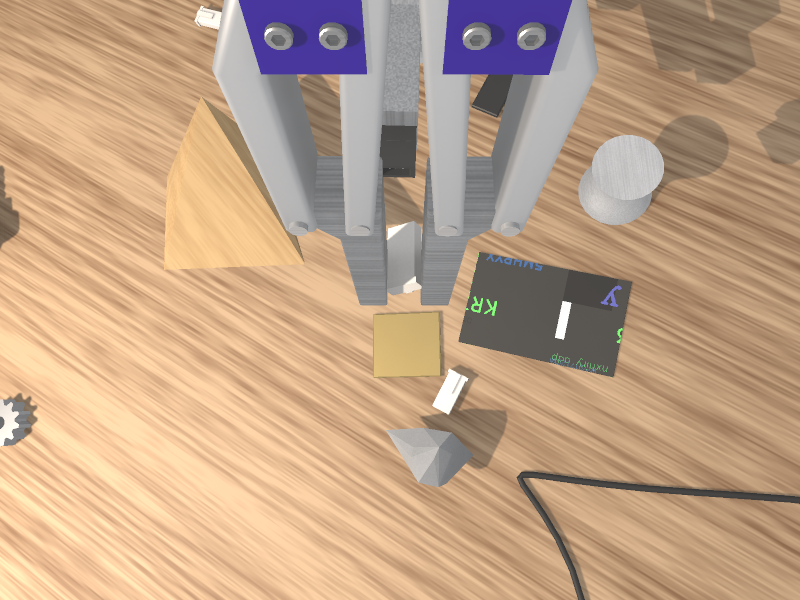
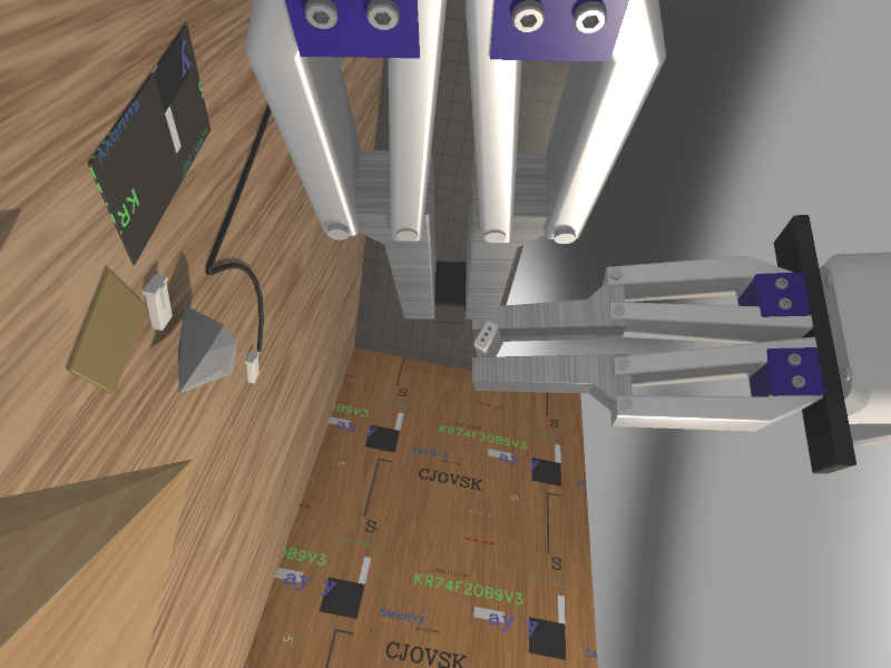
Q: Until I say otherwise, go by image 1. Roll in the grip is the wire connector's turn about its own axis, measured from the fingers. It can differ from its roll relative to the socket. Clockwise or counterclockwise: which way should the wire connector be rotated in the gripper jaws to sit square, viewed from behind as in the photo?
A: Clockwise
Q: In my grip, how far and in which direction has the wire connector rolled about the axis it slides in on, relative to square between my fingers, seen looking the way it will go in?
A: 31° counterclockwise
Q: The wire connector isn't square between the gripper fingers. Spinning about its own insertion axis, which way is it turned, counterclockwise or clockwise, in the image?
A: counterclockwise
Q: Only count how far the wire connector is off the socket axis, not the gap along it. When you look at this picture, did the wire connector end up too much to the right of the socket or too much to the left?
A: right
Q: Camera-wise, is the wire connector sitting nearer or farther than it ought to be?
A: nearer
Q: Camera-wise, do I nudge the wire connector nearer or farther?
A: farther
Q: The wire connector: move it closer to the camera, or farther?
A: Farther
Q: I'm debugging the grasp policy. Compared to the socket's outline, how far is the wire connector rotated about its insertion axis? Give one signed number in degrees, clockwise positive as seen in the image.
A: -31°
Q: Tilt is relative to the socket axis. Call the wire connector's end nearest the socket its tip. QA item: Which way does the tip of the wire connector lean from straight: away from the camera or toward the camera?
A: The tip leans 8° away from the camera.
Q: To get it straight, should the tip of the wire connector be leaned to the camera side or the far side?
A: Lean it 8° to the camera side.
